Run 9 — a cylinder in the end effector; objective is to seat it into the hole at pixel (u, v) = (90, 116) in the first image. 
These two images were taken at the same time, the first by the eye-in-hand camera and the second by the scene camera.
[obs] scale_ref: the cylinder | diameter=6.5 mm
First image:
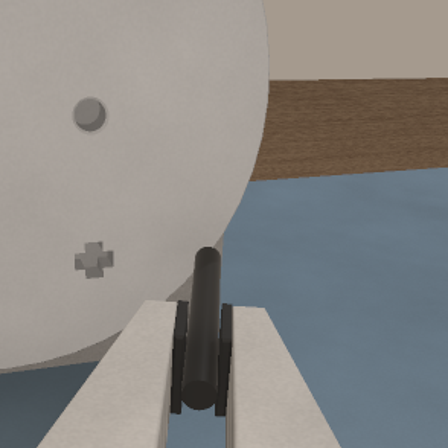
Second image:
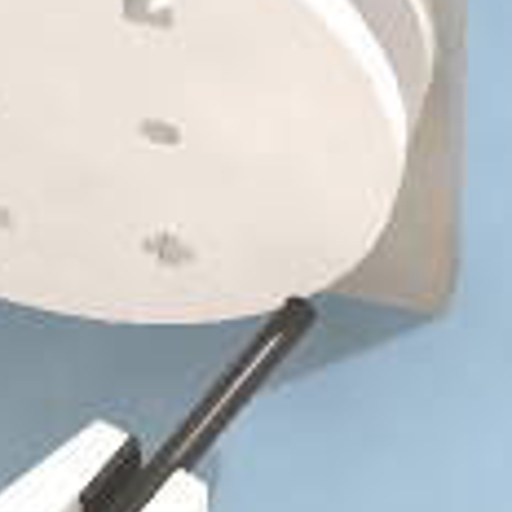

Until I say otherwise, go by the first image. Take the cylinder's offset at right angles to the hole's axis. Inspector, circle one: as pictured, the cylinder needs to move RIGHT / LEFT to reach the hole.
Left
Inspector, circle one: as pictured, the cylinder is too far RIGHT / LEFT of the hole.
Right
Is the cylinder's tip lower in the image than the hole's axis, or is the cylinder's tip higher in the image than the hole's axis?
Lower
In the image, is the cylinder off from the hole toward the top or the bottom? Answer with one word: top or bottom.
bottom
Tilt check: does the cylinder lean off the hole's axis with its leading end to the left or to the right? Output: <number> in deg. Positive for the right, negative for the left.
21
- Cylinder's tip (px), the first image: (208, 258)
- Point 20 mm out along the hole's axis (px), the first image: (112, 141)
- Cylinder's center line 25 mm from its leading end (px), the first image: (205, 305)
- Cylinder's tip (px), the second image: (303, 308)
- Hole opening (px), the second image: (158, 135)
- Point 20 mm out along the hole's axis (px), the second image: (125, 227)
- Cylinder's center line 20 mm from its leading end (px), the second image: (235, 388)
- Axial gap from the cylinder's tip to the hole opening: 7.2 mm
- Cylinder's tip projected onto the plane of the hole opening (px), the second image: (313, 275)
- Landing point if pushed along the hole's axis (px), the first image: (198, 247)
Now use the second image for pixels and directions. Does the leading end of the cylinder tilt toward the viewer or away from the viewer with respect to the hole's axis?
Toward
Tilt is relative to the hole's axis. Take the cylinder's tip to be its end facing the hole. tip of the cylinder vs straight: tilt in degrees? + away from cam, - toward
-5°
